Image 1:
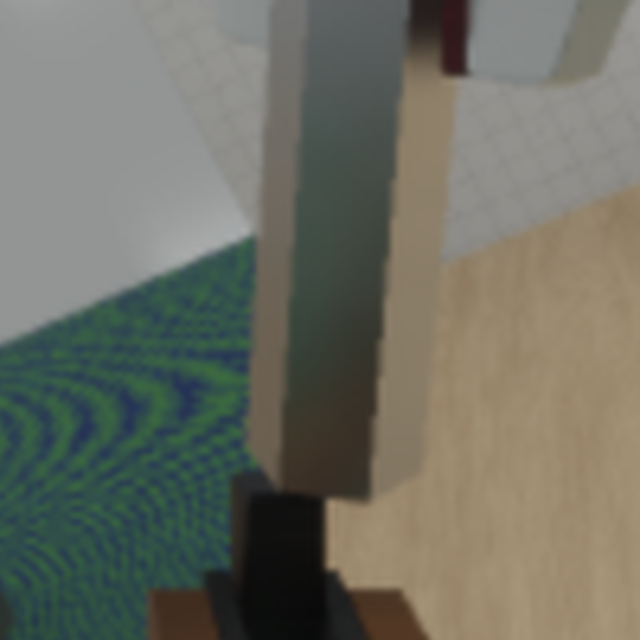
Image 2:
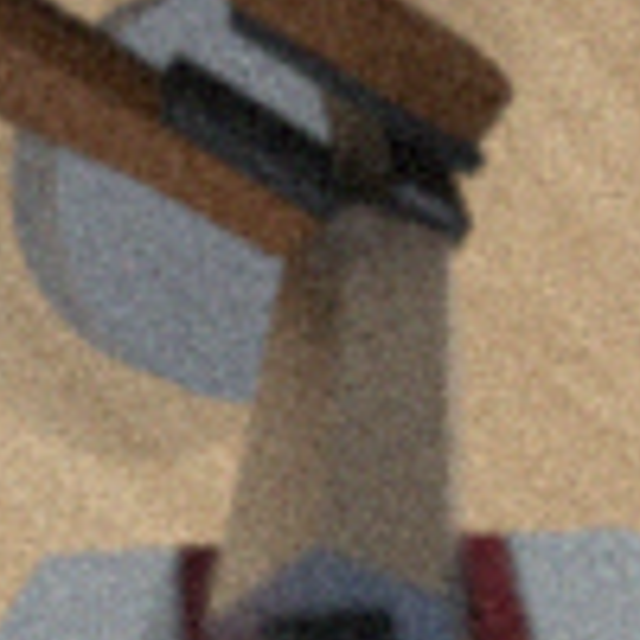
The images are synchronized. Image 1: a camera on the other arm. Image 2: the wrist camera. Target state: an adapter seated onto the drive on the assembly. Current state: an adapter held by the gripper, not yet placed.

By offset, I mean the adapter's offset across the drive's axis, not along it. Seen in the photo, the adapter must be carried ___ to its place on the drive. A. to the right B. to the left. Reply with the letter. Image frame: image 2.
A

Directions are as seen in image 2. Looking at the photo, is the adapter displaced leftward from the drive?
Yes

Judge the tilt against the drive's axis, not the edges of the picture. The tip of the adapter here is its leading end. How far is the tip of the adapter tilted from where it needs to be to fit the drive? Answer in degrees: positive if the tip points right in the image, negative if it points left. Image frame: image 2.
+7°

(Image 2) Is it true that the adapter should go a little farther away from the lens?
No

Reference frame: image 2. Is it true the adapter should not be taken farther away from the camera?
Yes

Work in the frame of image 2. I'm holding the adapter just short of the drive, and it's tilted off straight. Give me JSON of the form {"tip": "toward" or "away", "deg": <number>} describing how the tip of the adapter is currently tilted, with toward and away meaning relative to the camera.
{"tip": "away", "deg": 7}
